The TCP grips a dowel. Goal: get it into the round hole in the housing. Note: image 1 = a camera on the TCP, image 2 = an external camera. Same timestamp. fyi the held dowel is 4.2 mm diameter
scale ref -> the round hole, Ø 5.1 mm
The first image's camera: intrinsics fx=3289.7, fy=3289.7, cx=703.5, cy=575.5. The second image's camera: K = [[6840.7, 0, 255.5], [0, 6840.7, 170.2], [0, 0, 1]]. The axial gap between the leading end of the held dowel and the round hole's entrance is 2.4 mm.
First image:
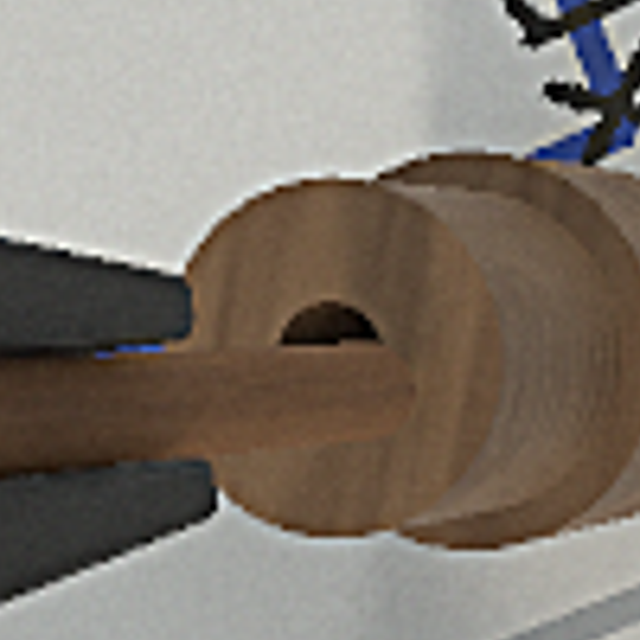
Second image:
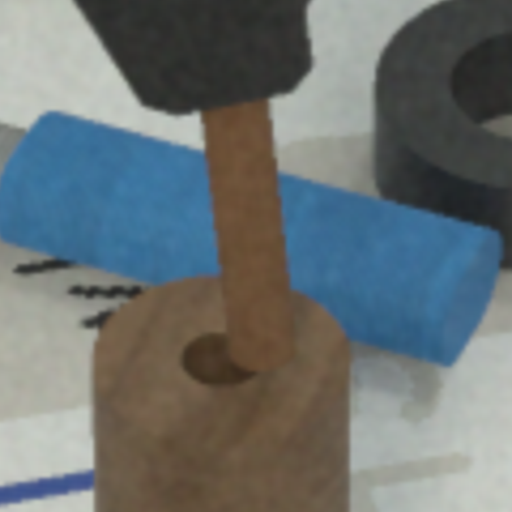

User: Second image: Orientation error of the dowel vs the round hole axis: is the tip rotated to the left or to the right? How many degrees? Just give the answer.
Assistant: right, 5 degrees
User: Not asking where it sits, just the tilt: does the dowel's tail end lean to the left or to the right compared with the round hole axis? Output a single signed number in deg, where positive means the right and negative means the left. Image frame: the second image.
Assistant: -5
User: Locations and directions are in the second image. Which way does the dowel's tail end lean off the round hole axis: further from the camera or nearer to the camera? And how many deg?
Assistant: 0 degrees
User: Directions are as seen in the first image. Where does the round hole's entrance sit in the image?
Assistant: [330, 358]
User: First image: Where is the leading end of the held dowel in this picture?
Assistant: [371, 391]
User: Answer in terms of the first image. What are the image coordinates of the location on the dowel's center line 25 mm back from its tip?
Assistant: [79, 412]
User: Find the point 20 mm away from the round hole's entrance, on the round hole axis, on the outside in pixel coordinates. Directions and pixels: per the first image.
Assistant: [147, 368]
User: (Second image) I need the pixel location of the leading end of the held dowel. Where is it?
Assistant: [263, 348]
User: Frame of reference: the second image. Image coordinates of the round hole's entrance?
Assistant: [221, 359]
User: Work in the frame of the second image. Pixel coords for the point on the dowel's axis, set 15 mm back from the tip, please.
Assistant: [241, 161]
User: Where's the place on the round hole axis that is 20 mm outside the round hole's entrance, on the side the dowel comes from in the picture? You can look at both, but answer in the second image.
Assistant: [221, 110]
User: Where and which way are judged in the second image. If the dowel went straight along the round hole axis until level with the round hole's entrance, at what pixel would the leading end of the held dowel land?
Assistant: [263, 377]
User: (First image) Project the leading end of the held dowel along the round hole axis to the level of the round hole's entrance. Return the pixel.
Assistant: [389, 389]
